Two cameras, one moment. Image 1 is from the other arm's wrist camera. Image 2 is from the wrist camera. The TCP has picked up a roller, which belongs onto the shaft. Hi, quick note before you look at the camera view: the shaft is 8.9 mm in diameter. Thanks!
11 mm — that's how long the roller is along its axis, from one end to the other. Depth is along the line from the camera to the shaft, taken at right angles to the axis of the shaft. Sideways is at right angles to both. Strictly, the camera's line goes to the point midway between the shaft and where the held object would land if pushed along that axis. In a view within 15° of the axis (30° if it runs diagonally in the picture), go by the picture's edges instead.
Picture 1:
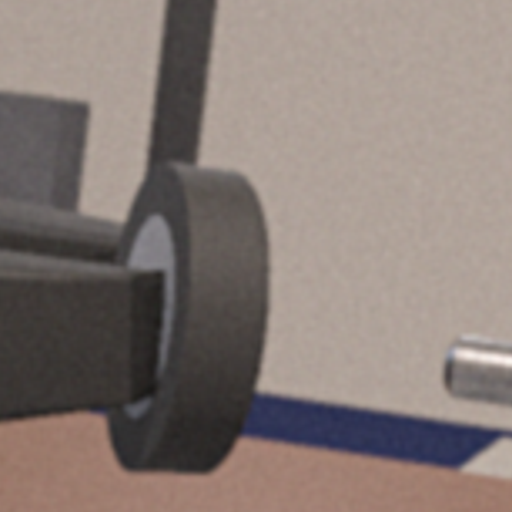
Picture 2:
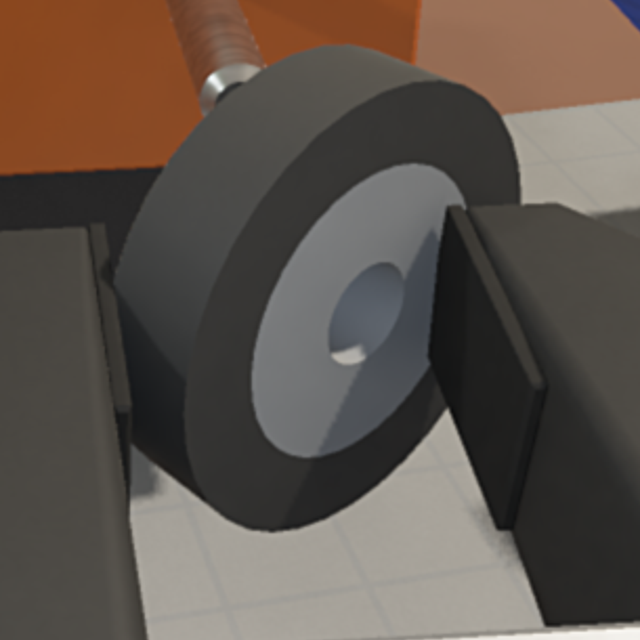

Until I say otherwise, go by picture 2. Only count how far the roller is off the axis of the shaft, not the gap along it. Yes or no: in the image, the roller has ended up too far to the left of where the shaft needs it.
Yes

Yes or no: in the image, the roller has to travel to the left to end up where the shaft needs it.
No

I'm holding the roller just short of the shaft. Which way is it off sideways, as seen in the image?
Left.

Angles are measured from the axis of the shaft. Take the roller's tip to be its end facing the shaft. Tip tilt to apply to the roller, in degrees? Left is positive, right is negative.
-33°

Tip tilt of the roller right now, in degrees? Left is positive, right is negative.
+33°

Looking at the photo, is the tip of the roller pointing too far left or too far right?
It's pointing too far left.

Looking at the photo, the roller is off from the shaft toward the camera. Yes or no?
Yes
